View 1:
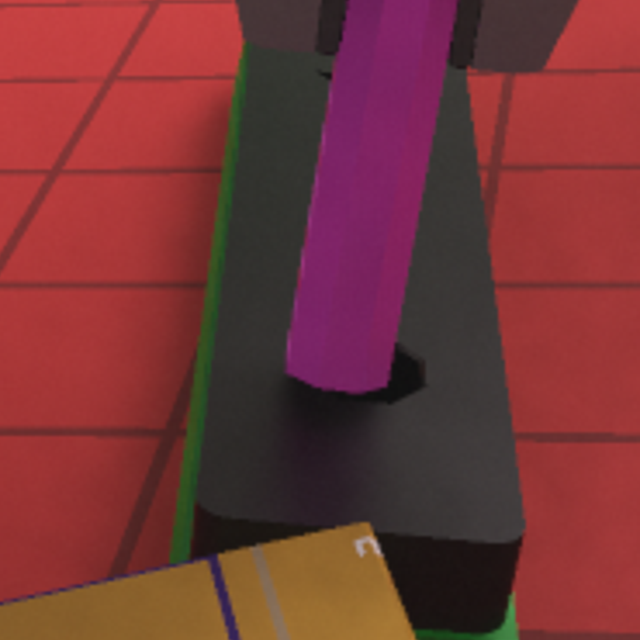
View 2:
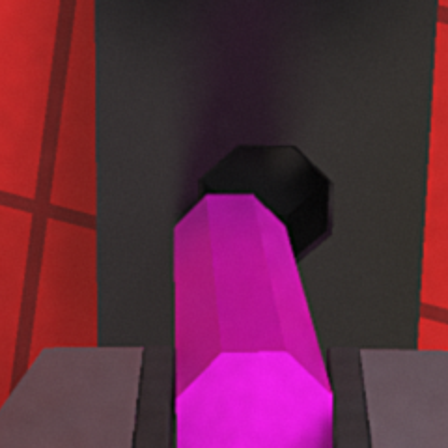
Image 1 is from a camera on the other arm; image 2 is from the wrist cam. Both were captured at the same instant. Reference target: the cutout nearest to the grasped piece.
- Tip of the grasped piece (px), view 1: [335, 372]
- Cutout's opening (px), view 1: [365, 367]
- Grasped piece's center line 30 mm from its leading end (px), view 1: [385, 86]
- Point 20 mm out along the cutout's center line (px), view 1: [390, 199]
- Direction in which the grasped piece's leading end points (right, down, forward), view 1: [-0.17, 0.95, 0.27]
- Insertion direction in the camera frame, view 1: [-0.13, 0.86, 0.49]
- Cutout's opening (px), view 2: [265, 207]
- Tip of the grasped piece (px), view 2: [229, 249]
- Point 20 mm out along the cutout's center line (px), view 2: [268, 327]
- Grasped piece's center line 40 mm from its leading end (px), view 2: [254, 426]
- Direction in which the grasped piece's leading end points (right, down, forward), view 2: [-0.01, -0.04, 1.00]
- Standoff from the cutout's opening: 1.4 mm
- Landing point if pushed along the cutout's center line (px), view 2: [229, 241]
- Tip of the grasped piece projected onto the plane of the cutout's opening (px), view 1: [334, 383]
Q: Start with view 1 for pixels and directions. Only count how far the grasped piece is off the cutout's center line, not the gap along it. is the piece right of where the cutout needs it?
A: no
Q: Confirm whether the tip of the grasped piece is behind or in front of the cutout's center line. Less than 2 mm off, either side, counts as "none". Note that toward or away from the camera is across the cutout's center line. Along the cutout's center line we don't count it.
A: In front
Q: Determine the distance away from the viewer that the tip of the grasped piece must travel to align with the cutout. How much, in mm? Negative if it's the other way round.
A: 4.0
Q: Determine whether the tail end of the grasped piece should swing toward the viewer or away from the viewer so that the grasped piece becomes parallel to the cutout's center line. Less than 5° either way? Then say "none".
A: Toward
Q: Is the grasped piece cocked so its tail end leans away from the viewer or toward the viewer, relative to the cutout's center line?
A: Away
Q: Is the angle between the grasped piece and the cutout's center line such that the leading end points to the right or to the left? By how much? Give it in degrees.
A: Left, 2°
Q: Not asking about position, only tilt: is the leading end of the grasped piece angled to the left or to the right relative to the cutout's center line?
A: Left
